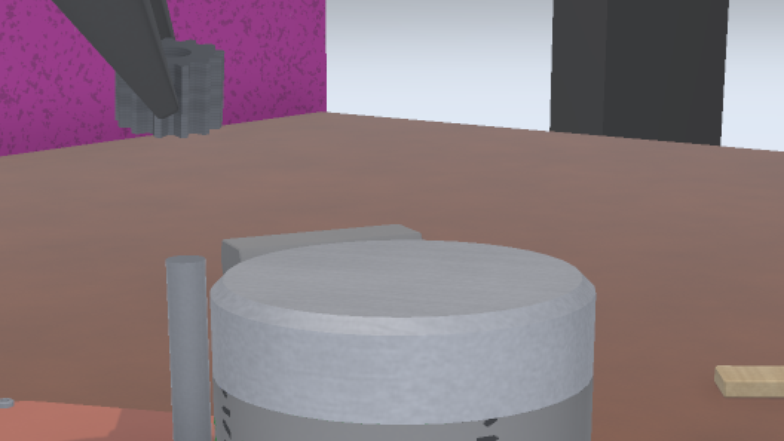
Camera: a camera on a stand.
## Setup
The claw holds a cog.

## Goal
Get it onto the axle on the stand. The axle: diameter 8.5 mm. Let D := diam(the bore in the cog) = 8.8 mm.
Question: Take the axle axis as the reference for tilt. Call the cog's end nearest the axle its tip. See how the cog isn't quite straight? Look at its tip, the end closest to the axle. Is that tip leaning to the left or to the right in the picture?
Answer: Left

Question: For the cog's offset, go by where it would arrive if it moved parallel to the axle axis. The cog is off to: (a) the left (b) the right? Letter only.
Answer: a

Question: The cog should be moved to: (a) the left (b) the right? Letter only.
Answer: b

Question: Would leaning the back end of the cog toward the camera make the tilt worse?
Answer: Yes
